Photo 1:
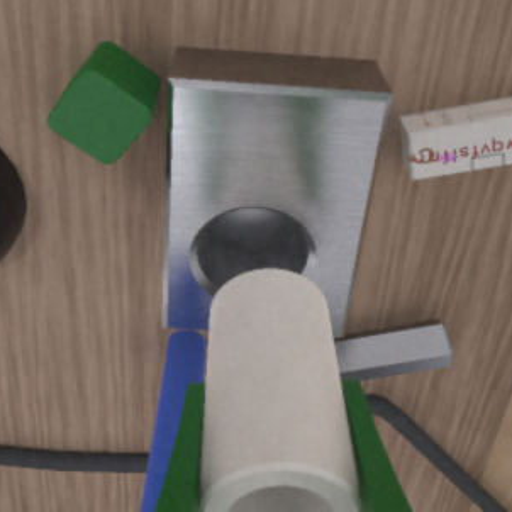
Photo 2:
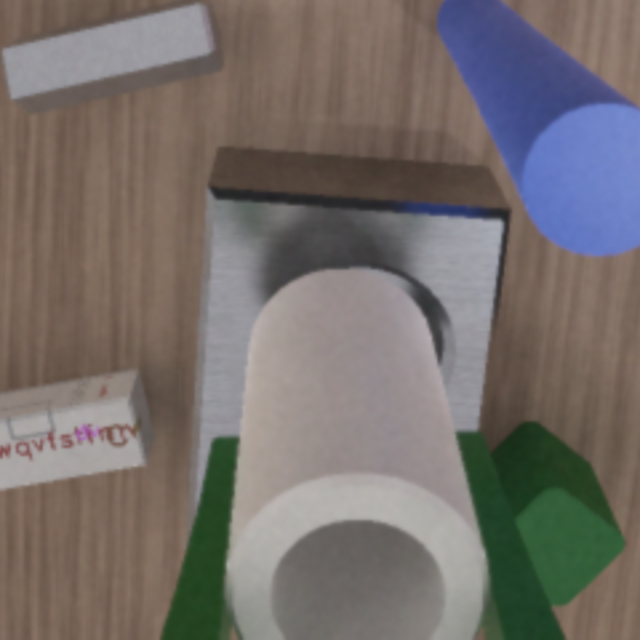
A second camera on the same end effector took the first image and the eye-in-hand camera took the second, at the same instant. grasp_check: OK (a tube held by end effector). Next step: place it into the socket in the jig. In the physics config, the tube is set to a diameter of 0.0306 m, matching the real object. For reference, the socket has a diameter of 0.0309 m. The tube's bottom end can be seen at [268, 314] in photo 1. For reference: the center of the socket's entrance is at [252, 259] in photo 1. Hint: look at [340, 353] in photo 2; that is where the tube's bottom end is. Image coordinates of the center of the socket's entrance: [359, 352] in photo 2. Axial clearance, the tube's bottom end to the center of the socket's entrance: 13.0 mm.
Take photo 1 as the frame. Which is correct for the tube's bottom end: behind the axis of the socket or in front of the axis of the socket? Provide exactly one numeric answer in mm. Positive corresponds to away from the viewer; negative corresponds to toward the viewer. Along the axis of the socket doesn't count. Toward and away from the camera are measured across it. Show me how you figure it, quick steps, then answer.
Photo 1: leading end at [268, 314], socket at [252, 259]
Photo 2: leading end at [340, 353], socket at [359, 352]
Let g be the gap along the axis, d the offset away from photo 1's camera, and s the offset to the right in photo 1
s ≈ 3.7 mm
In photo 1 it looks 14.1 mm out along the axis: 0.64 g + 0.77 d - 0.01 s = 14.1
In photo 2 it looks 0.0 mm out along the axis: 0.51 g - 0.86 d - 0.05 s = 0.0
Solving: g = 13.0 mm, d = 7.5 mm
Final answer: 7.5

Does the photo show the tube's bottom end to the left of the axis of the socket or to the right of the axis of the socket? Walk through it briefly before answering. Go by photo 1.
Leading end at [268, 314], socket at [252, 259]
Gap along the axis ≈ 13.0 mm
Pushed straight in, it lands at [267, 280]
Its miss has a component of 13.3 px to the right
Scale that way ≈ 3.62 px/mm
Offset = 13.3 / 3.62 = 3.7 mm
Final answer: Right

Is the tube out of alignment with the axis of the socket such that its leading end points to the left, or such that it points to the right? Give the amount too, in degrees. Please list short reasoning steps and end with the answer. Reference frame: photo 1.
Leading end at [268, 314]
30 mm back along its center line: [274, 418]
If it were straight, that would be at [274, 418]
The difference has a component of 0.0 px to the left
At about 4.63 px/mm, that's 0.0 / 4.63 = 0.0 mm
Its rear end leans asin(0.0 / 30) = 0° that way
Final answer: 0°

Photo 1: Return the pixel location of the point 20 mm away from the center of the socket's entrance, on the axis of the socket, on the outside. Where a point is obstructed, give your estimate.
[254, 313]

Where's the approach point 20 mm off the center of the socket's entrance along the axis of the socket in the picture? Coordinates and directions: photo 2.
[367, 419]

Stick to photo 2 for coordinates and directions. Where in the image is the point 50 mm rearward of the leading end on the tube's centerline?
[357, 589]

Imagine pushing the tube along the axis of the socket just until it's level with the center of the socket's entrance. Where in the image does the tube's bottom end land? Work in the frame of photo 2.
[338, 314]

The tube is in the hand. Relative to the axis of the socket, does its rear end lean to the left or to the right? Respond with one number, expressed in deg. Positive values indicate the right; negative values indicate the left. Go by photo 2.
0
